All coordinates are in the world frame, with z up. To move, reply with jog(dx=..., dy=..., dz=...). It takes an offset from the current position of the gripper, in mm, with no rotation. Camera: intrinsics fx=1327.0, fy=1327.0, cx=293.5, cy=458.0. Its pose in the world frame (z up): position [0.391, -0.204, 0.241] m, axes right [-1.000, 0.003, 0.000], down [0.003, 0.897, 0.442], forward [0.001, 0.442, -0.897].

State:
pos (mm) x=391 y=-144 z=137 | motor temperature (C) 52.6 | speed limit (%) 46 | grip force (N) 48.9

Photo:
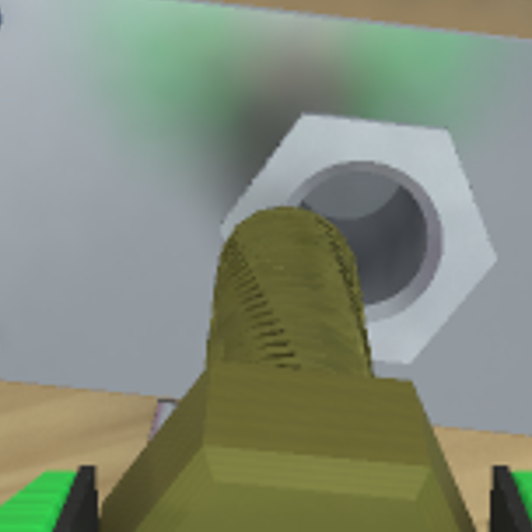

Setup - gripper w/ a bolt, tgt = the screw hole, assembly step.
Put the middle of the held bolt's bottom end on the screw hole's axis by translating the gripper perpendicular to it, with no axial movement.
jog(dx=-10, dy=-2, dz=0)
